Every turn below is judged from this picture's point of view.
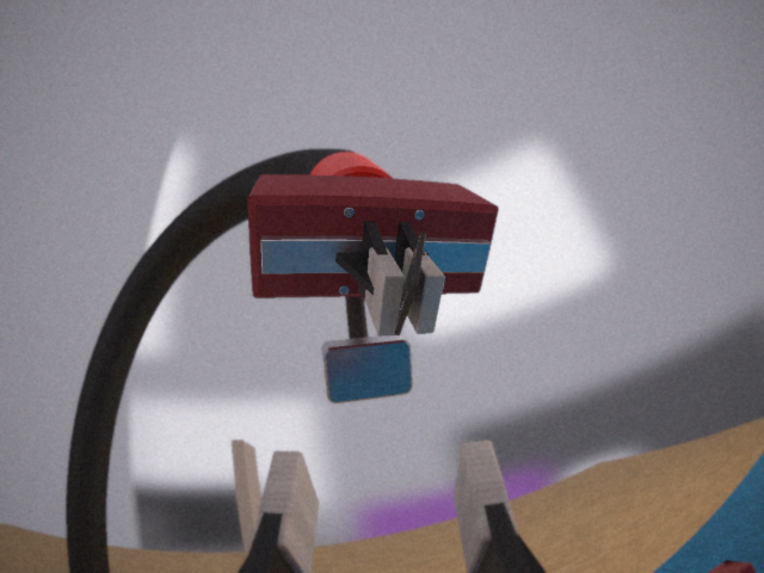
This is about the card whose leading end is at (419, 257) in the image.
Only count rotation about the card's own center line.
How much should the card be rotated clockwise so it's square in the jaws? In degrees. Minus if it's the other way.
-20
